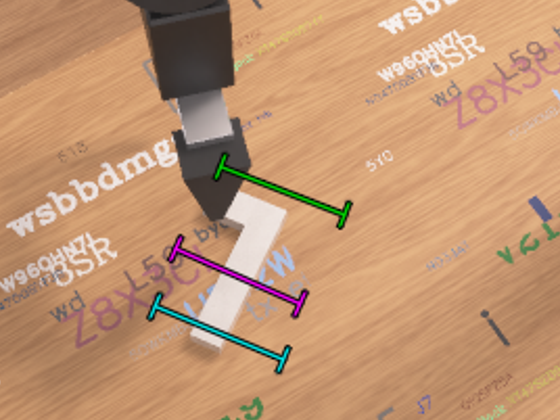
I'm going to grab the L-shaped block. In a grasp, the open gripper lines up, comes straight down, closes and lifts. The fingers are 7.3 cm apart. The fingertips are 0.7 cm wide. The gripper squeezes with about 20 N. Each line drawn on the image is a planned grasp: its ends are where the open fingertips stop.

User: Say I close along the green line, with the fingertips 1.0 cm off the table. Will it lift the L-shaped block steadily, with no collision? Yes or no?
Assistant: No
